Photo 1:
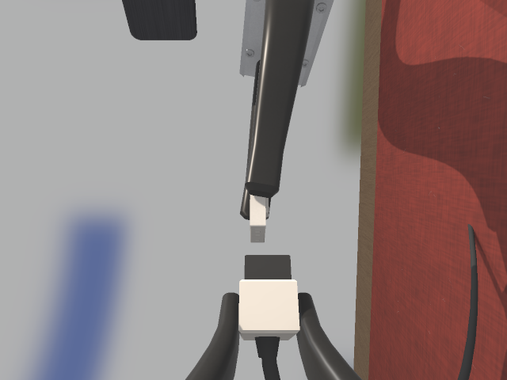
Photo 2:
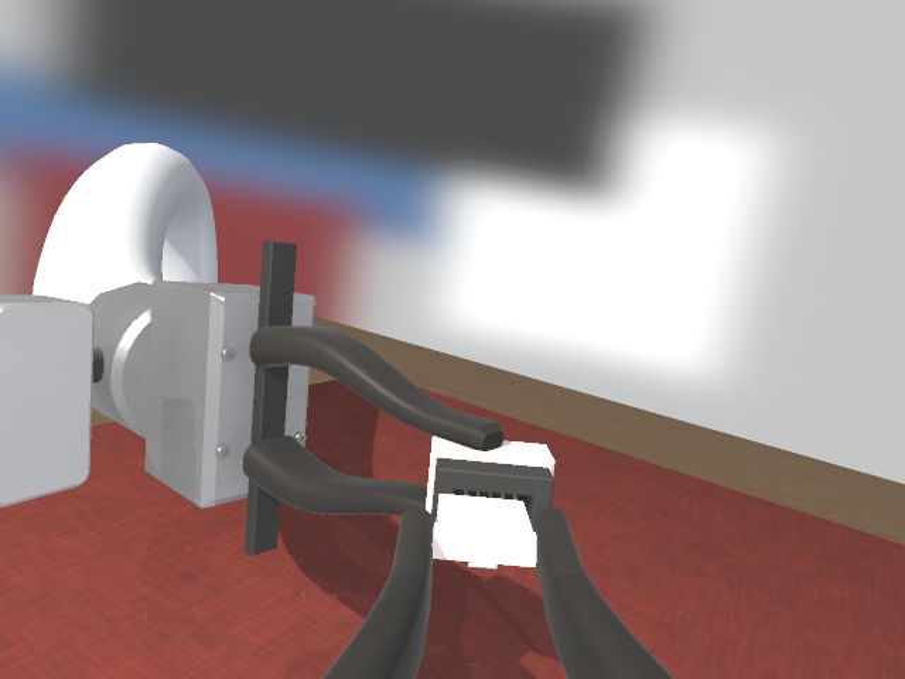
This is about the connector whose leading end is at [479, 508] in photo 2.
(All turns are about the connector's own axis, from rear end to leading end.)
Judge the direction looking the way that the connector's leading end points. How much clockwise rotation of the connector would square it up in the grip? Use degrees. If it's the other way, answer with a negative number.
-6
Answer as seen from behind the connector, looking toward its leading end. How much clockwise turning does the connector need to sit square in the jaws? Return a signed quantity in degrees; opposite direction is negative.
-6
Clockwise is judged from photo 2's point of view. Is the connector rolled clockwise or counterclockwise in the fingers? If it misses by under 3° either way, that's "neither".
clockwise
